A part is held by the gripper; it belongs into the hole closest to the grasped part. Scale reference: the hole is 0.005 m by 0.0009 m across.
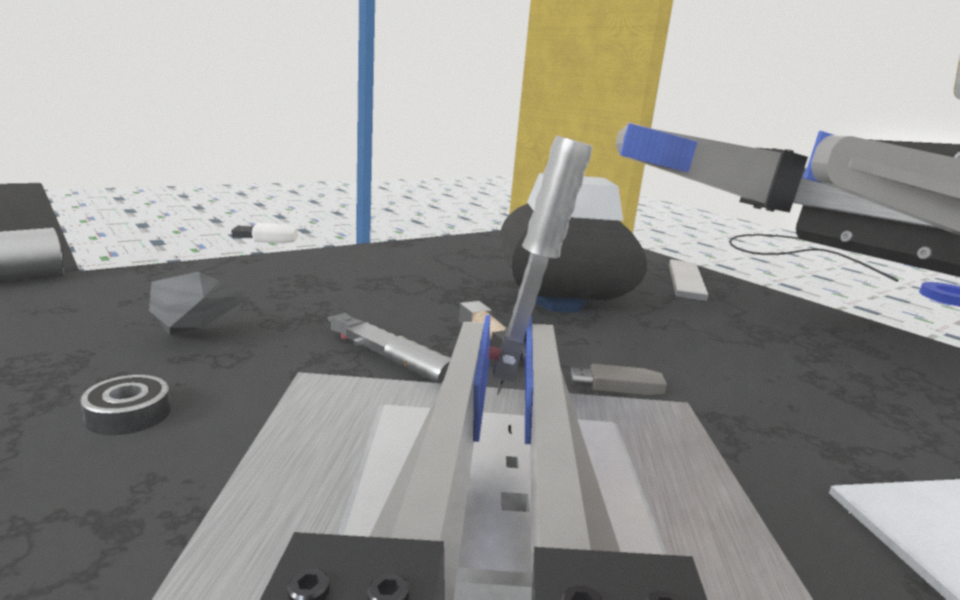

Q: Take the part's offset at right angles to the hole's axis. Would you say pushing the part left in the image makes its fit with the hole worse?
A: Yes
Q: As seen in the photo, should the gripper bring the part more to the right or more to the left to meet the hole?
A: It should bring it more to the right.
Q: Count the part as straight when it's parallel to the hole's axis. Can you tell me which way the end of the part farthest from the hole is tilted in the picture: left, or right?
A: Right
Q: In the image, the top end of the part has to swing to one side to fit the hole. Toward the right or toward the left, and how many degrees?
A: Toward the left, 9.9°
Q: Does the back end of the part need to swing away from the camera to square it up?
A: No
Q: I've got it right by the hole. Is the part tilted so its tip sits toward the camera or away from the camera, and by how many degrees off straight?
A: Tip toward the camera, 2.6°
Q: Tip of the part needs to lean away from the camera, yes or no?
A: Yes
